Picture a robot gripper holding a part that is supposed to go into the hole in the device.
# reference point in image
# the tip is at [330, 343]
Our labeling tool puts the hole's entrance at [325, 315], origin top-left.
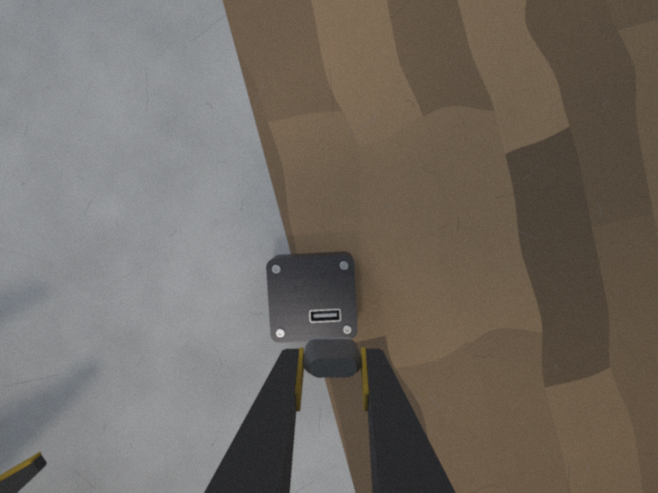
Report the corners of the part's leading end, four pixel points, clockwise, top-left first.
[310, 337], [350, 337], [350, 350], [311, 350]
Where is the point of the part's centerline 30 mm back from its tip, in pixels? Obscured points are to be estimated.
[333, 366]
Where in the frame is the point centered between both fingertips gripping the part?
[332, 355]
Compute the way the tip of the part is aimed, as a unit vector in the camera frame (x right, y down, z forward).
[-0.04, -0.04, 1.00]
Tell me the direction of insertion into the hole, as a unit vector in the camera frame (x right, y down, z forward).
[0.00, -0.08, 1.00]
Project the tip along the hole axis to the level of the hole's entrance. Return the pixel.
[332, 307]
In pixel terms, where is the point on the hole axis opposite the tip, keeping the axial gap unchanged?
[320, 355]
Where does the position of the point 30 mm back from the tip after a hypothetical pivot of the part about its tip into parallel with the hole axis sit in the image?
[329, 371]
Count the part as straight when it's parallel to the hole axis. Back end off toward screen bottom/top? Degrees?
Toward screen top, 3°
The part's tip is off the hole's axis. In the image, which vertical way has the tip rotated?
Down
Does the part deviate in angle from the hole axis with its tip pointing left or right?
left
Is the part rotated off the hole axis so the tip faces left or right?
left
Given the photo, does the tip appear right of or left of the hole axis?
right
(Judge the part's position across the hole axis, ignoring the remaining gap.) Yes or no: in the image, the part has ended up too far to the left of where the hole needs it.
No
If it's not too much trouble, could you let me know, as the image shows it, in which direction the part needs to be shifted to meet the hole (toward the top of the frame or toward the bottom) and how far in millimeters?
Toward the bottom of the frame, 4.7 mm
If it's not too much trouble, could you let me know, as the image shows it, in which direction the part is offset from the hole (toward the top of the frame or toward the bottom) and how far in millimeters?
Toward the top of the frame, 4.7 mm
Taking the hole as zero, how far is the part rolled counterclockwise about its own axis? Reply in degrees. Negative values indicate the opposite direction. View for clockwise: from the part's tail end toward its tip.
-3
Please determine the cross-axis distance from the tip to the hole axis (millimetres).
6.2 mm
